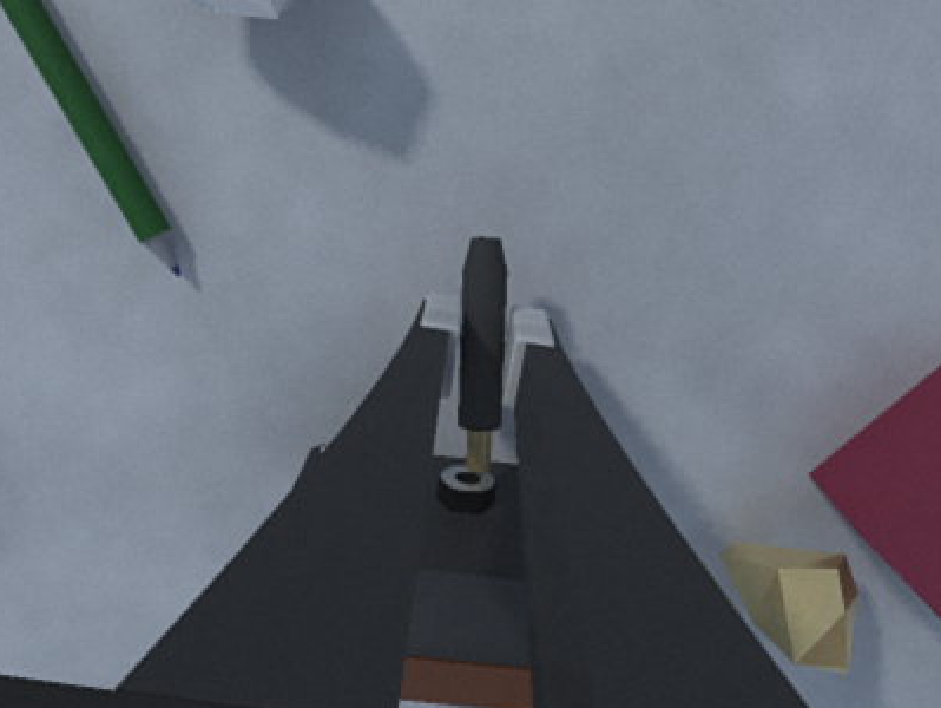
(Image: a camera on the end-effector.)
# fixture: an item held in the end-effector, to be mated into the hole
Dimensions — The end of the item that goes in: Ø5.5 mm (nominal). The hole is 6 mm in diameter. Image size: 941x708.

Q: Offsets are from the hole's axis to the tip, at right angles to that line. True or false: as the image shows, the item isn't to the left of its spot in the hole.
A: True

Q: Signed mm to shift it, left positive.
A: 2.0 mm

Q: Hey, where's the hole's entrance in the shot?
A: (467, 478)

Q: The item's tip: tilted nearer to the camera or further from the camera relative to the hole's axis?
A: Nearer

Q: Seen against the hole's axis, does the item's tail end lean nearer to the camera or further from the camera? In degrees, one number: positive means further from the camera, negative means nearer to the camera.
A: 3

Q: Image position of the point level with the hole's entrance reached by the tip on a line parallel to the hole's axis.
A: (477, 472)

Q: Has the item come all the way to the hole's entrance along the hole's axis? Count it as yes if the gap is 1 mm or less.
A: Yes

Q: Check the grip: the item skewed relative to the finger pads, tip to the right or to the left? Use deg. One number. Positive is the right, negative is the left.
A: 7

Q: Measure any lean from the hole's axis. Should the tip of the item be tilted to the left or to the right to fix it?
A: The tip should be tilted to the left.

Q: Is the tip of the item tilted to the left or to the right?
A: The tip is tilted to the right.

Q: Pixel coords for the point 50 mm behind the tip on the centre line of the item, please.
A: (485, 249)

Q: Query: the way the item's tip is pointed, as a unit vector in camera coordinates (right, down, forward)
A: [-0.03, 0.98, 0.17]

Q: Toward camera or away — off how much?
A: 3.3 mm away from the camera.

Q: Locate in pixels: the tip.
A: (478, 471)

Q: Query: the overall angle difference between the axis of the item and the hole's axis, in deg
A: 6 degrees
